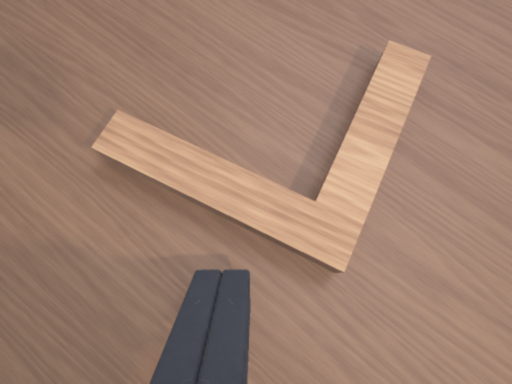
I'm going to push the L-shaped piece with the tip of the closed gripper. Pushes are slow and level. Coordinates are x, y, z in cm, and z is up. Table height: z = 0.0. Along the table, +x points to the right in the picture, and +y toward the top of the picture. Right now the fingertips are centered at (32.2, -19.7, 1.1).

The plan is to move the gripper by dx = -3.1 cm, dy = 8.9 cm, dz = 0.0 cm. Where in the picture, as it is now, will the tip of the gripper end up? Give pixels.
(174, 130)

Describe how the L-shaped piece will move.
It slides, and turns clockwise by about 25° (seen from above).
